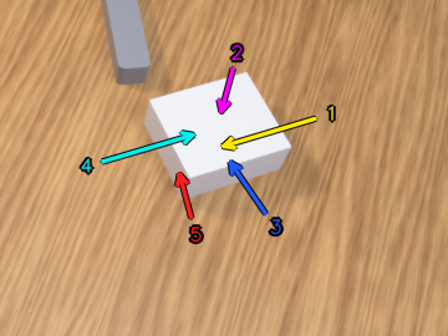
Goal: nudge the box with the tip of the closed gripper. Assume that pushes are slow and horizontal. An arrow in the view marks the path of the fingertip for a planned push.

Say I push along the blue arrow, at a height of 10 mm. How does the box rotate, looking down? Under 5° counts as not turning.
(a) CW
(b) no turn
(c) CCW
b
